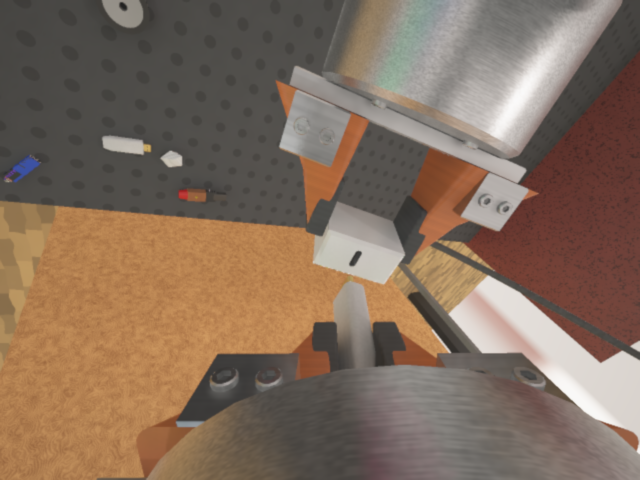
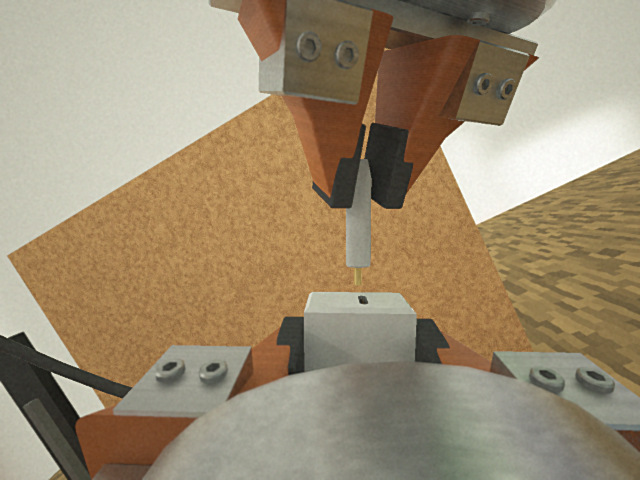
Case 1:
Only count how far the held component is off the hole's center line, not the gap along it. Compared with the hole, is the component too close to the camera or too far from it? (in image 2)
Too far
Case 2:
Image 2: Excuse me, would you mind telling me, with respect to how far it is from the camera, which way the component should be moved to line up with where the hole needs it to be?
Nearer the camera
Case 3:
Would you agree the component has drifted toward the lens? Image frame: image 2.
No
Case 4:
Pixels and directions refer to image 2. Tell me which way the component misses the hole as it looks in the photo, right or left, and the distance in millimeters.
Left, 1.8 millimeters
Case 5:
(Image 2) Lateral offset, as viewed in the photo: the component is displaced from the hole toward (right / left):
Left
